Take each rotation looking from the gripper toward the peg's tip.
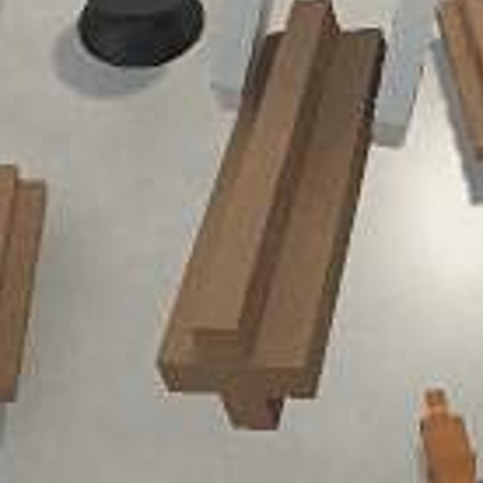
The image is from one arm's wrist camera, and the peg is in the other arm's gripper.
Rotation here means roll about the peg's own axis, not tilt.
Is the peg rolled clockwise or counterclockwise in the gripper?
Clockwise

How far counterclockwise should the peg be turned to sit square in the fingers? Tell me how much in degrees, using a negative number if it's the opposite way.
19
